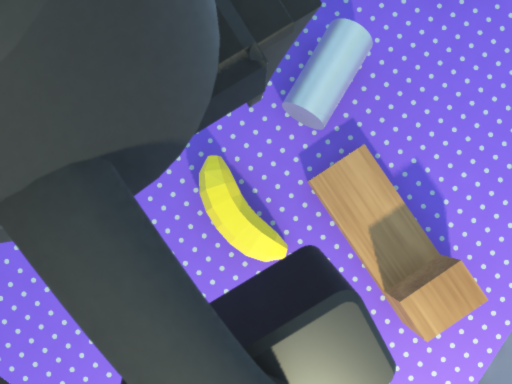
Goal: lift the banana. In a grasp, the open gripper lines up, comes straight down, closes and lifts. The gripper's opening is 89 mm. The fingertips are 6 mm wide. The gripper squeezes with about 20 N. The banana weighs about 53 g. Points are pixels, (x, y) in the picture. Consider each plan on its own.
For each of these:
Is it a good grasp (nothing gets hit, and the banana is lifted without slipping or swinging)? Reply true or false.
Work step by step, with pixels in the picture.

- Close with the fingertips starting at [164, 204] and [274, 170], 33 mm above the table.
Way in: clear.
Between the pads: nothing. They close 5 mm short of it.
Answer: false

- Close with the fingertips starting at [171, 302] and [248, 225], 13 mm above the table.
Way in: a finger hits the banana at [247, 223].
Answer: false

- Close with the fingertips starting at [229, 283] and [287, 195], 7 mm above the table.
Way in: clear.
The fingers overlap it by 21 mm from their tips.
Width at the pads: 31 mm
Once gripped, the pads press on it head-on.
Weight: about 53 g
Center of mass: [236, 213], 28 mm horizontally from the middle of where it's gripped
The pads can hold that.
Answer: true
